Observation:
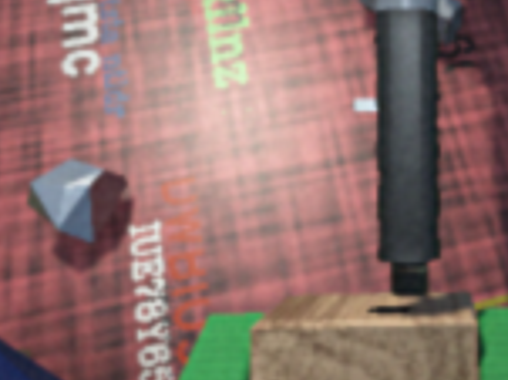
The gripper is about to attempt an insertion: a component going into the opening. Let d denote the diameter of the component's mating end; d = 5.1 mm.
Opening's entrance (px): [389, 309]
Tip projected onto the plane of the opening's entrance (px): [410, 313]
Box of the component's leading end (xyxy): [391, 290, 429, 297]
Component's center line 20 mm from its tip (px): [408, 145]
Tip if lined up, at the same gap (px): [389, 290]
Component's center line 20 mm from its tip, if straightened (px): [407, 145]
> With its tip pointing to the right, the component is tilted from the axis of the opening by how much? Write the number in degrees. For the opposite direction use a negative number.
-0.4
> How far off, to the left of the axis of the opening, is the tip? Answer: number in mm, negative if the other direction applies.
-2.8
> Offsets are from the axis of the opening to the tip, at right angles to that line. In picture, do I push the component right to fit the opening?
No
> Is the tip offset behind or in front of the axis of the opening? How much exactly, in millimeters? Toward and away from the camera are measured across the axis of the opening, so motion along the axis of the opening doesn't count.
Hard to tell from this view: somewhere between 9.0 mm in front and 2.0 mm behind. I'd look again from closer, or from another side.
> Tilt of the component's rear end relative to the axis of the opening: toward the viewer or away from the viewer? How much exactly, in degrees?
1.8° toward
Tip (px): [410, 293]
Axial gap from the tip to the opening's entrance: 2.6 mm
